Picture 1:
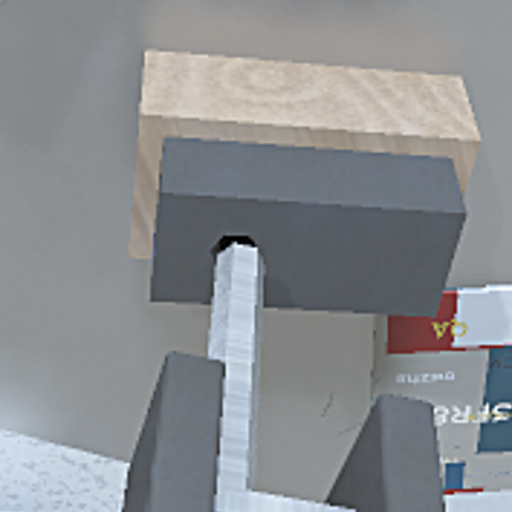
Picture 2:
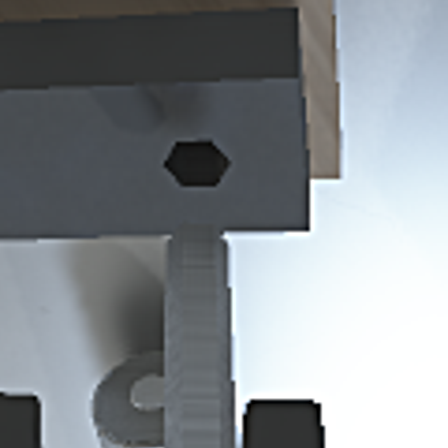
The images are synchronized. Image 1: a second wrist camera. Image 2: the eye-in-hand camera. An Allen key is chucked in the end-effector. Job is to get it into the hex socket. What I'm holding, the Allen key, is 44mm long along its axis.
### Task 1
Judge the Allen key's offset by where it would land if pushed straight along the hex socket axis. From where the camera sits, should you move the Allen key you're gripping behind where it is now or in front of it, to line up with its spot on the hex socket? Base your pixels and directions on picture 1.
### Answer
Behind

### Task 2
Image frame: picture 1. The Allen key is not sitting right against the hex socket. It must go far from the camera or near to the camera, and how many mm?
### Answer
Far from the camera, by 5.1 mm.

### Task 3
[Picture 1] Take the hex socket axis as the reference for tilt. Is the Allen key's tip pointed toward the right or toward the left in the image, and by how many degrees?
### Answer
Toward the right, 4°

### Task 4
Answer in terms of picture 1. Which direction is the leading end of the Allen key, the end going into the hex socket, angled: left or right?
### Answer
right

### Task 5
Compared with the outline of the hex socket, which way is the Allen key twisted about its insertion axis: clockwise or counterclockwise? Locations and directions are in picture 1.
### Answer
It's twisted clockwise.

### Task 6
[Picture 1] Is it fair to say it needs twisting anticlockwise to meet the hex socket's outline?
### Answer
Yes

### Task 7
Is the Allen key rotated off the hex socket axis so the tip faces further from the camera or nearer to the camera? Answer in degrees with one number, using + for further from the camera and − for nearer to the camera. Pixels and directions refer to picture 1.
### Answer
0

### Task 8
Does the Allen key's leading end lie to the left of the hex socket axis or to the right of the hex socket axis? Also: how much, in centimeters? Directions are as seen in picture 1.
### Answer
Right, 0.08 cm
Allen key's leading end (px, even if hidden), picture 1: (240, 258)
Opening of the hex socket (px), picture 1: (235, 252)
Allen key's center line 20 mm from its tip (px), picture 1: (233, 370)
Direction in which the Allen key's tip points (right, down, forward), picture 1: [0.01, -0.57, 0.82]
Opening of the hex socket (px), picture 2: (196, 164)
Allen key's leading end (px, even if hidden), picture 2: (197, 240)
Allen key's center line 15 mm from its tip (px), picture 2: (198, 346)
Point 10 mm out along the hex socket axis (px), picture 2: (191, 227)
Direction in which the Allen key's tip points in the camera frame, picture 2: [0.01, -0.57, 0.82]
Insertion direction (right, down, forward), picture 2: [0.08, -0.58, 0.81]
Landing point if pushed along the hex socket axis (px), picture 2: (200, 199)
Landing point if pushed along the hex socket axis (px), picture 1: (240, 226)

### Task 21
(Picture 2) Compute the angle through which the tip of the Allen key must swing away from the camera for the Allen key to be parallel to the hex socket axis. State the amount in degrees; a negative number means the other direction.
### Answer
-1
